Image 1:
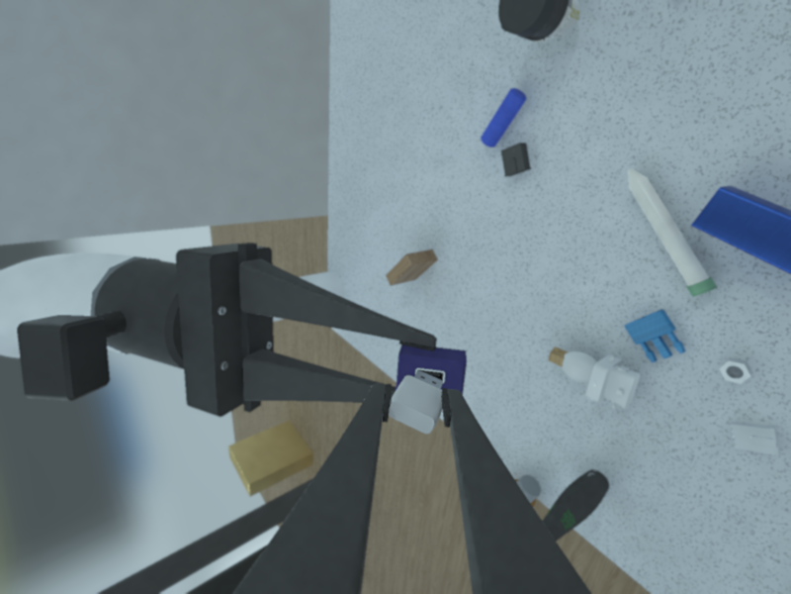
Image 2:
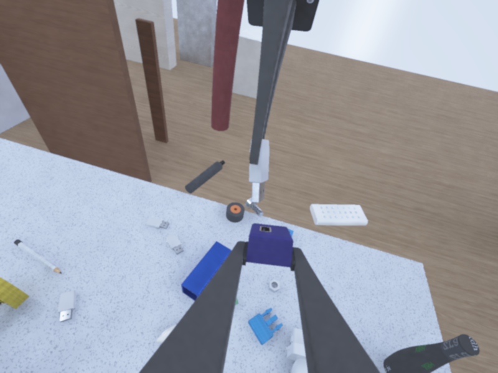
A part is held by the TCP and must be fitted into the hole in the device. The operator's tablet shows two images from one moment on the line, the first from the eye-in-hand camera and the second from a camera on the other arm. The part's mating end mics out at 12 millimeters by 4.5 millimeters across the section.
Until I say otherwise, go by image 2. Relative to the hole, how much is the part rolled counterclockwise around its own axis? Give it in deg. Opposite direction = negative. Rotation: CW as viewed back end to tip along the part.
-15

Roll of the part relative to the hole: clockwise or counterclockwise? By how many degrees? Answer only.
clockwise, 15°

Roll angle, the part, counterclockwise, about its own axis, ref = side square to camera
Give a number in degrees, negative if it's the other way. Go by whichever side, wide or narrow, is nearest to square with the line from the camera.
-17

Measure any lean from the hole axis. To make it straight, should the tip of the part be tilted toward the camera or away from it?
The tip should be tilted 7° toward the camera.

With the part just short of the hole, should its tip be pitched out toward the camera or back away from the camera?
Out toward the camera

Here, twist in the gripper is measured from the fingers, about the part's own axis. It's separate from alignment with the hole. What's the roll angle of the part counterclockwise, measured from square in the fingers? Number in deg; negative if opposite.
-16

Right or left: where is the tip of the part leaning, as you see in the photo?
right

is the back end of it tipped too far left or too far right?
left

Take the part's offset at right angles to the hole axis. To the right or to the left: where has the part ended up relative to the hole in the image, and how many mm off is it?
To the left, 6 mm
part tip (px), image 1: [428, 379]
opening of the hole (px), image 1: [429, 376]
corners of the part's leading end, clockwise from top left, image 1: [418, 369], [443, 381], [439, 389], [414, 378]
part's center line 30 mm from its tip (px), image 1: [414, 409]
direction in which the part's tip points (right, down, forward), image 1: [0.25, -0.16, 0.95]
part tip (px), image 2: [258, 200]
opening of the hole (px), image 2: [265, 229]
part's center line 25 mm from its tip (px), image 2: [259, 159]
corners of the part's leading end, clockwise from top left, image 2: [251, 202], [257, 198], [264, 198], [258, 202]
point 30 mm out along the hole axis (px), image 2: [270, 180]
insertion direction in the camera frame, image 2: [-0.10, 0.99, 0.04]
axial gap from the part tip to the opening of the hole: 17 mm
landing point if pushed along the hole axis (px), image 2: [255, 227]
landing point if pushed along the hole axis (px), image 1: [430, 364]
